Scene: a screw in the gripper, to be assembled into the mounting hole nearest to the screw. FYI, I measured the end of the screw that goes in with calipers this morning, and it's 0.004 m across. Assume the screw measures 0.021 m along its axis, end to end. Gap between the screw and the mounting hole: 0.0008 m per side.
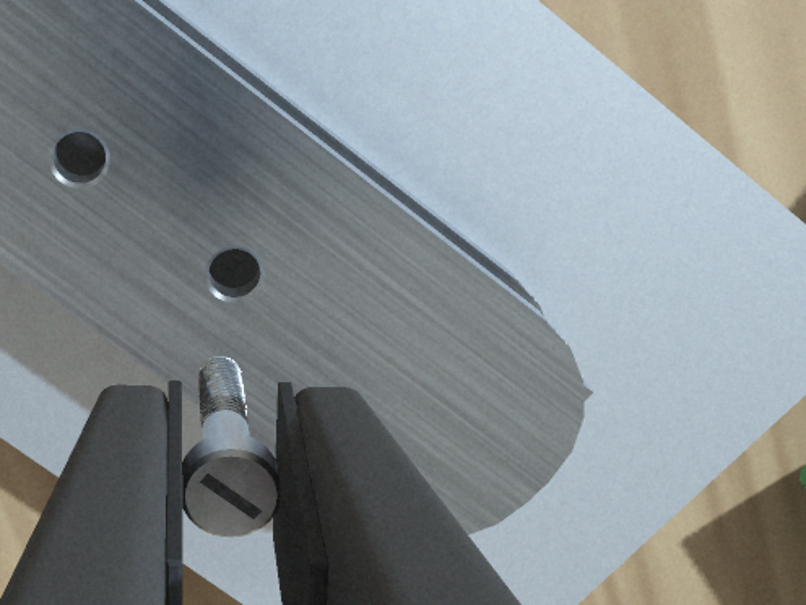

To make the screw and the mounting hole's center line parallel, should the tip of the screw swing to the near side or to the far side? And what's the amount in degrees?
1° to the far side
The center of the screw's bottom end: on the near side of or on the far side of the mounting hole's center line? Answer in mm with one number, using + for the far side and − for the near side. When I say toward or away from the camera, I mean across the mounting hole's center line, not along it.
0.2
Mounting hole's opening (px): (234, 274)
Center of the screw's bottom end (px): (220, 375)
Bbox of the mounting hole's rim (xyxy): [208, 250, 260, 298]
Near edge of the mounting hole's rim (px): (232, 250)
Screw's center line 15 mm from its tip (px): (227, 459)
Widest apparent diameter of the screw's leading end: 45 px
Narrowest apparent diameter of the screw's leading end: 40 px
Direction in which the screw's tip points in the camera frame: [0.04, -0.37, 0.93]
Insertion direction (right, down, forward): [0.05, -0.35, 0.94]
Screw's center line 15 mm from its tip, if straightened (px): (225, 455)
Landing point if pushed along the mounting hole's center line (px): (213, 278)
